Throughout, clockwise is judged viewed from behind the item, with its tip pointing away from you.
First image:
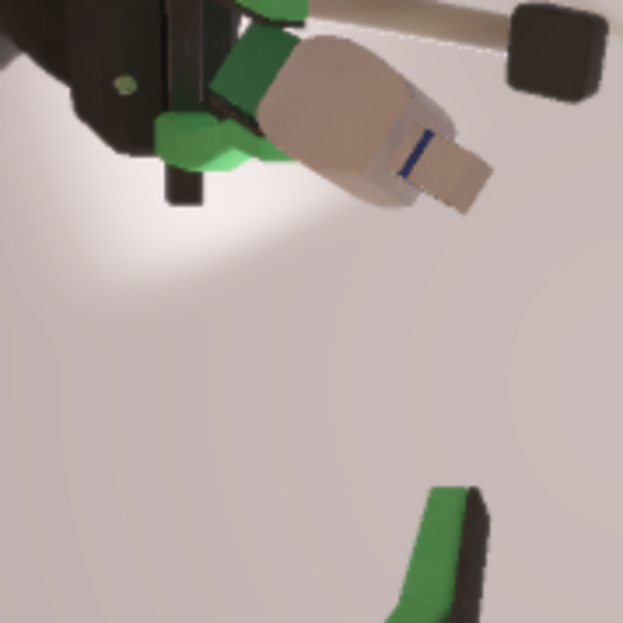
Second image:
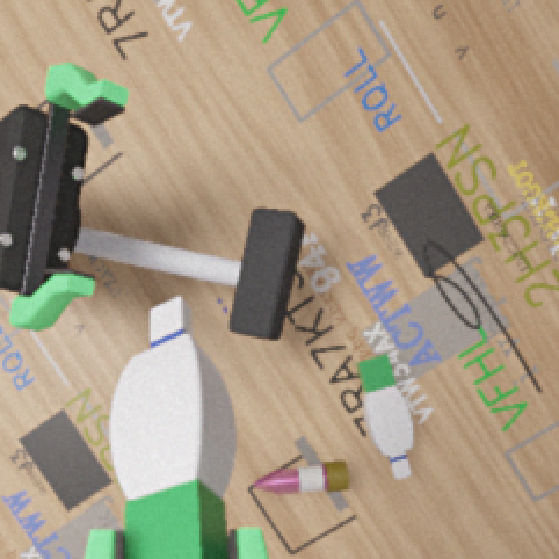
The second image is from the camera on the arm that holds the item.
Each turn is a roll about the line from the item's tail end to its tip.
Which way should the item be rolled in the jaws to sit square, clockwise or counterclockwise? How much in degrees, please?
clockwise, 31 degrees
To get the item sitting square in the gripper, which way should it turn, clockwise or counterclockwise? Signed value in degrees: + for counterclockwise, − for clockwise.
-31
